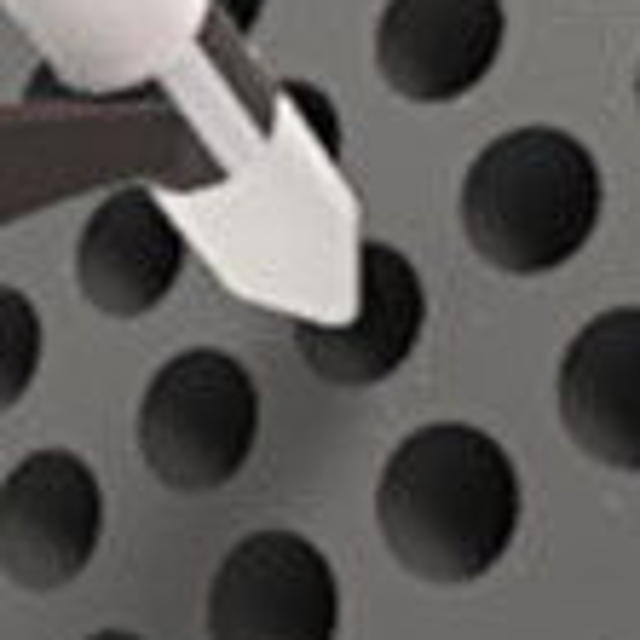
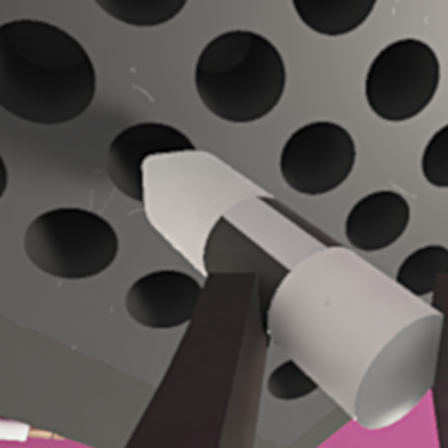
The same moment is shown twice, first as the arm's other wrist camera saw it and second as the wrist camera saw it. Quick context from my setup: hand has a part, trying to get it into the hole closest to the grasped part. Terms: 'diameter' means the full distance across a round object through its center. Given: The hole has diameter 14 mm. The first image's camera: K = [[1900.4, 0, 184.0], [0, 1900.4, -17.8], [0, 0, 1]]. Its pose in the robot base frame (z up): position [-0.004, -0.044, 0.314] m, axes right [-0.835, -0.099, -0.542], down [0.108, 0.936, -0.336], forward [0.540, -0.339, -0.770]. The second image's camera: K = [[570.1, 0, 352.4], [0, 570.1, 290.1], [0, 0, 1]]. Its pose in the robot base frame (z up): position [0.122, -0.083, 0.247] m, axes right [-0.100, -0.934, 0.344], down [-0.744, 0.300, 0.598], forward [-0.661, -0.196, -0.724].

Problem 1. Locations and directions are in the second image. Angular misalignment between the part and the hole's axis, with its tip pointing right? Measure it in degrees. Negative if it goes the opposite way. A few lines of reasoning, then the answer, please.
Tip at (153, 165)
50 mm back along its center line: (366, 339)
If it were straight, that would be at (203, 406)
The difference has a component of 175.6 px right
At about 10.26 px/mm, that's 175.6 / 10.26 = 17.1 mm
Its back end leans asin(17.1 / 50) = 20° that way, so its tip points left
Answer: -20
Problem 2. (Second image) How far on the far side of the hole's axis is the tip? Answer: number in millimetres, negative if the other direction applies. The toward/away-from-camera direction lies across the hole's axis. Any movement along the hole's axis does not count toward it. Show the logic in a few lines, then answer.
The second image: tip at (153, 165), hole at (154, 164)
The first image: tip at (339, 307), hole at (358, 312)
Let g be the gap along the axis, d the offset away from the second image's camera, and s the offset to the right in the second image
s ≈ -0.1 mm
In the second image it looks 0.2 mm out along the axis: 0.43 g + 0.9 d = 0.2
In the first image it looks 1.8 mm out along the axis: 0.51 g - 0.84 d + 0.2 s = 1.8
Solving: g = 2.2 mm, d = -0.8 mm
Answer: -0.8
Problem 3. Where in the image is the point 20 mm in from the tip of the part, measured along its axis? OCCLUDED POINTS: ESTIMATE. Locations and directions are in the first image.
(247, 183)
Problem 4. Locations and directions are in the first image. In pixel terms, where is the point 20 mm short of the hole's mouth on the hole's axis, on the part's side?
(246, 264)
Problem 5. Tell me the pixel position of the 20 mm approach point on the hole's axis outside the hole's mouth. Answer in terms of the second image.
(167, 230)
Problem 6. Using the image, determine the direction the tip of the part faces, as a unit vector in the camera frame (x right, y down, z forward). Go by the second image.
[-0.64, -0.49, 0.59]
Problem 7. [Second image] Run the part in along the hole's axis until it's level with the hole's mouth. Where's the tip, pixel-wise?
(152, 159)
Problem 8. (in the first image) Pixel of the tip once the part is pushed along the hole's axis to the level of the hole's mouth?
(350, 312)
